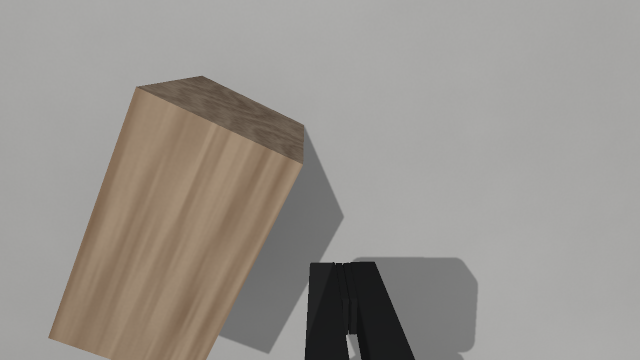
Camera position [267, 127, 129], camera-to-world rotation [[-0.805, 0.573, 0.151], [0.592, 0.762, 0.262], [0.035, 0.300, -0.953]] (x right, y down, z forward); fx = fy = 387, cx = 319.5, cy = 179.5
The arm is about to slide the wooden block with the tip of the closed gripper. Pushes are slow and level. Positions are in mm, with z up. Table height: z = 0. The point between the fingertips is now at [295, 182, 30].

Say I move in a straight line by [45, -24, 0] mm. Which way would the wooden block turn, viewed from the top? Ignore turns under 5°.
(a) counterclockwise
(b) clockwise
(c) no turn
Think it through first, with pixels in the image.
The push goes from [342, 278] to [169, 302].
In the image, it goes mostly left.
The center of mass is at [197, 213]. Projected to the push's height, it's at [193, 219].
The push's line passes below the center of mass.
Pushing left, below the center of mass, turns it clockwise.
Answer: b

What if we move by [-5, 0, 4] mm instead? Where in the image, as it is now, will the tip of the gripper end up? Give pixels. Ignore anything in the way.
[357, 277]
